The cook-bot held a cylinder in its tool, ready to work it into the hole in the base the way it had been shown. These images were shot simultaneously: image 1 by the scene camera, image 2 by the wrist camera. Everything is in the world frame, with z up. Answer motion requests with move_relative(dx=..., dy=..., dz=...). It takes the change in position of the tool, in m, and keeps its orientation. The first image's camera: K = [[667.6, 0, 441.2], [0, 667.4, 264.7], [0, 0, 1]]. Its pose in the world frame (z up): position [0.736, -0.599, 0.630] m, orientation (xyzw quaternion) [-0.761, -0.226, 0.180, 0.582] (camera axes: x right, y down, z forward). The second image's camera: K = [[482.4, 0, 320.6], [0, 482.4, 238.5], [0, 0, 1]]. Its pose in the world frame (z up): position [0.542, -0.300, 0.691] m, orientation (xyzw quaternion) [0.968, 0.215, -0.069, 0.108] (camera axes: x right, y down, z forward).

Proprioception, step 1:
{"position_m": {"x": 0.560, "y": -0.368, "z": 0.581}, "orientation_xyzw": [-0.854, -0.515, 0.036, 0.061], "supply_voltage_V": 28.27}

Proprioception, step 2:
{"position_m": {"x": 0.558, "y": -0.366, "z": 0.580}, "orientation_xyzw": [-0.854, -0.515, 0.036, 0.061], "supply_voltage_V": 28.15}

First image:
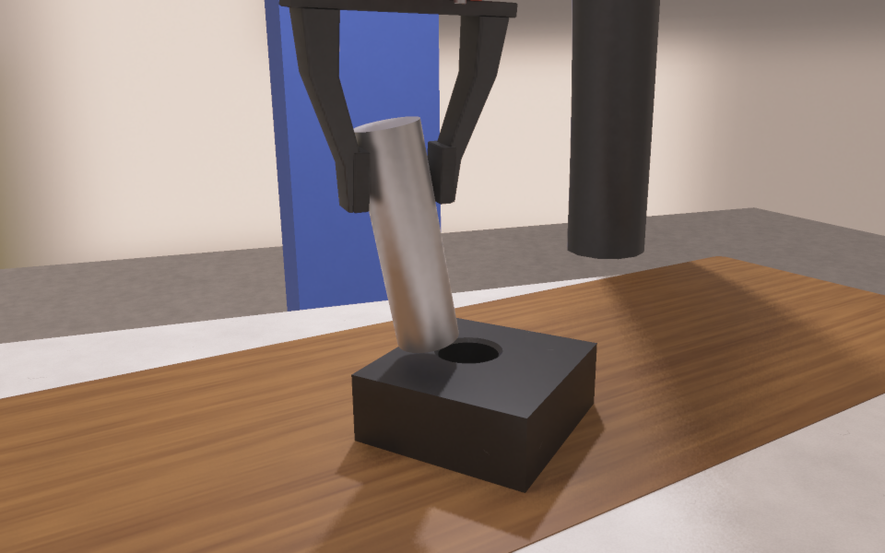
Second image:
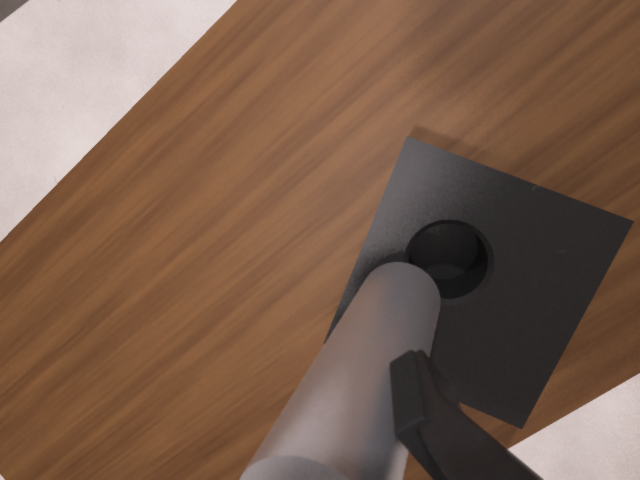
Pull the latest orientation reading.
[-0.854, -0.515, 0.036, 0.061]

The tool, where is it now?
{"x": 0.558, "y": -0.366, "z": 0.580}

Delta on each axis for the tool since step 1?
{"x": -0.002, "y": 0.002, "z": -0.001}
